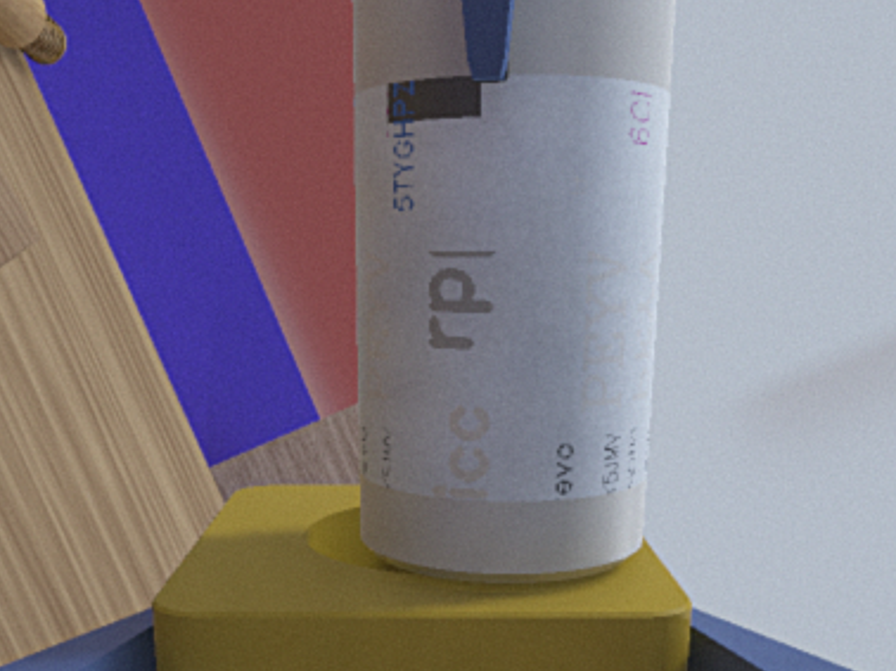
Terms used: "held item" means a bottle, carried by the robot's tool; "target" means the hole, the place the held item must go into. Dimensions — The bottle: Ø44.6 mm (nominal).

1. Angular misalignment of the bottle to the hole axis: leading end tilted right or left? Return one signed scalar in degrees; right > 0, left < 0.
0

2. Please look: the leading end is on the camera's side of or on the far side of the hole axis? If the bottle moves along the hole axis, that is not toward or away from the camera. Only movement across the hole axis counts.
camera's side

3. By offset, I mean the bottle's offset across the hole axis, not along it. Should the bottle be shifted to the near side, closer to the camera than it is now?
No

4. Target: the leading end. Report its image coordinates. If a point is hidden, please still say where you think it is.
(499, 545)

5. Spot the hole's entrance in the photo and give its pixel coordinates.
(447, 532)

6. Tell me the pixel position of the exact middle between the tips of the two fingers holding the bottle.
(510, 104)

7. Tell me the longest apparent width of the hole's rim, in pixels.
286 px

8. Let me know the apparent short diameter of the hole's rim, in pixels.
76 px

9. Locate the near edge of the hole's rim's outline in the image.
(442, 575)

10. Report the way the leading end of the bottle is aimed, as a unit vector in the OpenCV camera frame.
[0.00, 0.96, 0.27]

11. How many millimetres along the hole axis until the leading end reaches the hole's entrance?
1.1 mm

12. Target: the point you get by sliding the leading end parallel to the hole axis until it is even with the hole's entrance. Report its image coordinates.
(499, 551)

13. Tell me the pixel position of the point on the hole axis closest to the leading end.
(447, 526)

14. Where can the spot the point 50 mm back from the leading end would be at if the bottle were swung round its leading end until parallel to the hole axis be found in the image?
(506, 217)

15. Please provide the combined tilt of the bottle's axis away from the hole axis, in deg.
0°
